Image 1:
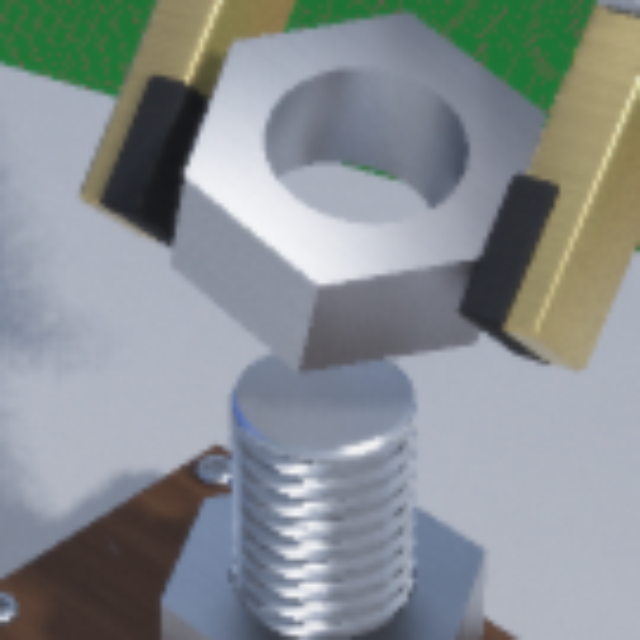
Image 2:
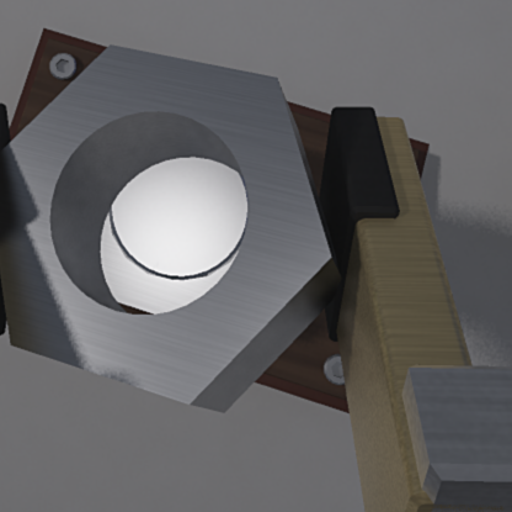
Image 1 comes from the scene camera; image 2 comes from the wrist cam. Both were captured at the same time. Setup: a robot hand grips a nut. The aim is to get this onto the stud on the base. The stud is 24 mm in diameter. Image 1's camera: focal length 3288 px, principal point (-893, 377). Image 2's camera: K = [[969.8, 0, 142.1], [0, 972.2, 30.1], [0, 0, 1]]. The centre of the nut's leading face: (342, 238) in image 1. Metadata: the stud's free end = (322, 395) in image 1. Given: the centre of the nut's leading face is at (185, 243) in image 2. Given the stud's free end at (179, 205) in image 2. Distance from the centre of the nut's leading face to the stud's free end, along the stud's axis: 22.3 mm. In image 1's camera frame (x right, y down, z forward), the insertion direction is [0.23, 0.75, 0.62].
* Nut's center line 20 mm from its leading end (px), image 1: (364, 146)
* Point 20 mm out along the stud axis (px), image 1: (323, 279)
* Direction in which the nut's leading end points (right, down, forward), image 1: [0.17, 0.54, 0.83]
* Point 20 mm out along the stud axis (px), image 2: (180, 199)
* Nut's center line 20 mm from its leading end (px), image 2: (147, 209)
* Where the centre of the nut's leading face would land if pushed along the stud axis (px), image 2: (183, 244)
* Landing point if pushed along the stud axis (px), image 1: (341, 367)

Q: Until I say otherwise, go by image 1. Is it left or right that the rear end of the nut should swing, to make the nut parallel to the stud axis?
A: Left

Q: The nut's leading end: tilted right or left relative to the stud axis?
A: Left

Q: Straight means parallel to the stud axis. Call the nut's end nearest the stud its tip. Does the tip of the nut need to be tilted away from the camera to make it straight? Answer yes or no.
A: no

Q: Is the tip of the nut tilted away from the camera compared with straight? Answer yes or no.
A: yes

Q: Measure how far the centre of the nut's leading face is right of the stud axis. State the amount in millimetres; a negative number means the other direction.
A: 2.3

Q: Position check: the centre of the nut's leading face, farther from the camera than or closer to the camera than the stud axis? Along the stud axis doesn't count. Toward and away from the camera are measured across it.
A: Farther

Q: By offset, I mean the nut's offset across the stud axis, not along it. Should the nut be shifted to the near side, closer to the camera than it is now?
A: Yes

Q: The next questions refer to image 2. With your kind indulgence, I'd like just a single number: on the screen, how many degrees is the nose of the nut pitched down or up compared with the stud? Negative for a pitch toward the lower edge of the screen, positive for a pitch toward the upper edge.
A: -10.8°

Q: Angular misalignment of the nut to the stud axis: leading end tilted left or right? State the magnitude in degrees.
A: Right, 13.6°
